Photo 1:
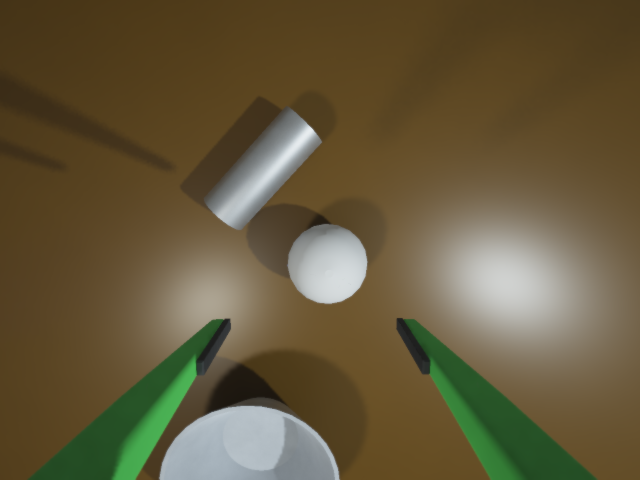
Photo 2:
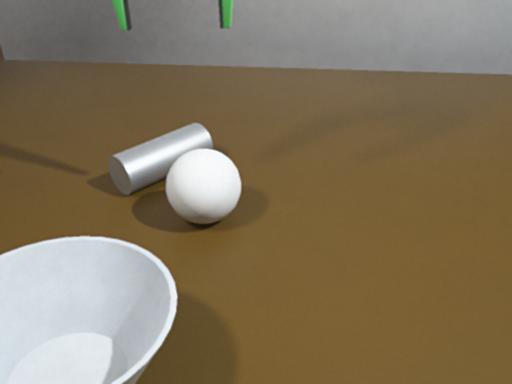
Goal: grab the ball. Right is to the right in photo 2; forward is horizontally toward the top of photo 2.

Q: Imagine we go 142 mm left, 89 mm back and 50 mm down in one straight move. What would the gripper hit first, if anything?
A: Nothing
